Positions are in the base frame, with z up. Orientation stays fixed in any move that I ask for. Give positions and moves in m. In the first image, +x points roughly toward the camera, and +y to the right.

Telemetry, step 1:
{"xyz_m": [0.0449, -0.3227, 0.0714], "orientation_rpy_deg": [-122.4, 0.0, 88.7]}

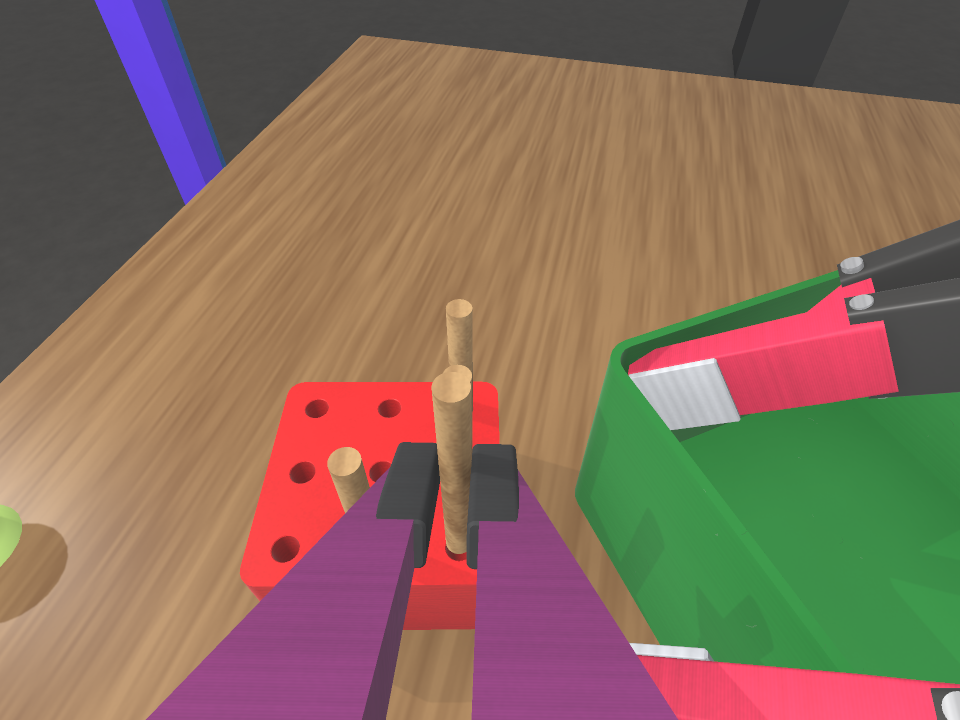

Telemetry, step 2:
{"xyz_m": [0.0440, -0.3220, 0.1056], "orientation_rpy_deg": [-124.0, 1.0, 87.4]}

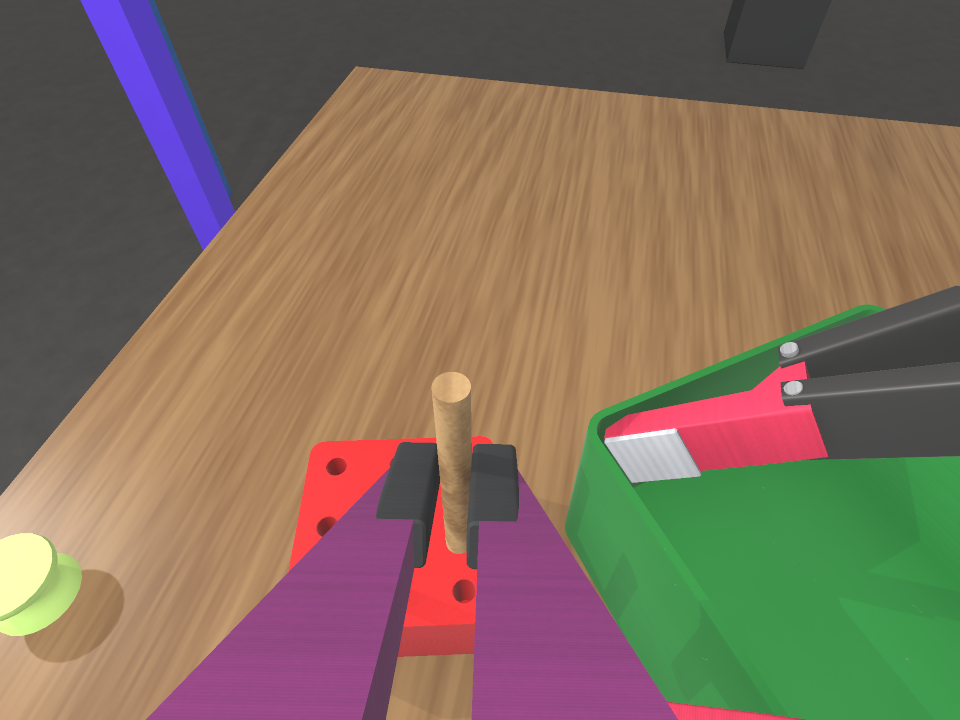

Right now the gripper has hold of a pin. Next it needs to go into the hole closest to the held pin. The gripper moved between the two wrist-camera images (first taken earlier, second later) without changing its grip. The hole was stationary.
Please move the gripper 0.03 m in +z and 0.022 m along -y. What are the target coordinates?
[0.0440, -0.3440, 0.1356]
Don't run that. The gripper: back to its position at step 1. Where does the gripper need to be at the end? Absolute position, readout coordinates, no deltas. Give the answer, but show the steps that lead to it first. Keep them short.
Now at [0.0440, -0.3220, 0.1056]
Move by [0.0009, -0.0007, -0.0342]
x: 0.0440 + 0.0009 = 0.0449
y: -0.3220 - 0.0007 = -0.3227
z: 0.1056 - 0.0342 = 0.0714
Final answer: [0.0449, -0.3227, 0.0714]
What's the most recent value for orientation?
[-124.0, 1.0, 87.4]
